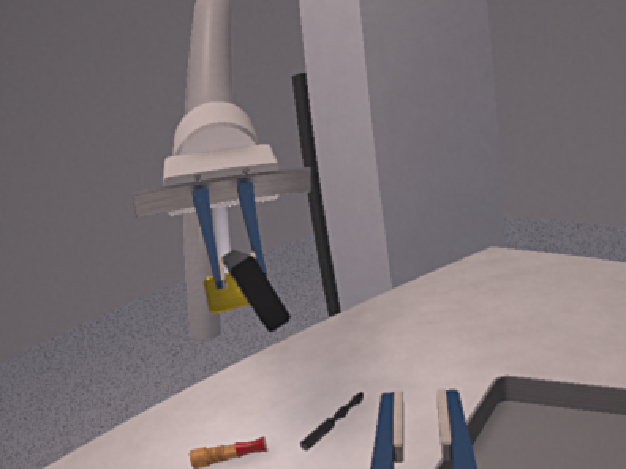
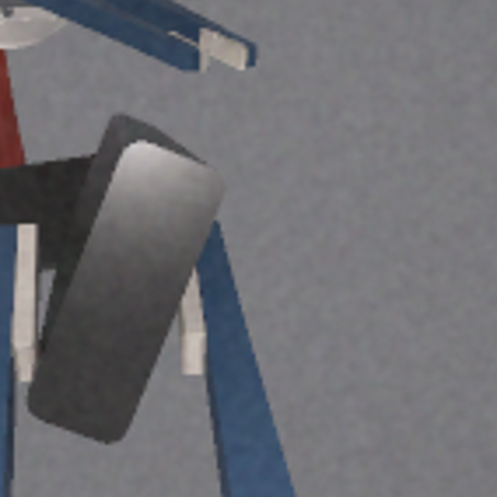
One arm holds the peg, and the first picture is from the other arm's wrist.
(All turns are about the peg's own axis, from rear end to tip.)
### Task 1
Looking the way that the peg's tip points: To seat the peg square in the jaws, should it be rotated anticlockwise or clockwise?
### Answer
anticlockwise
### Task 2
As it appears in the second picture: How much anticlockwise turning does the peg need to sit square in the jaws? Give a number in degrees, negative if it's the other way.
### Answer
24
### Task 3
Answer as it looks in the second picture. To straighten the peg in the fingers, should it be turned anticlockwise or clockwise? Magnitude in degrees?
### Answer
anticlockwise, 24 deg
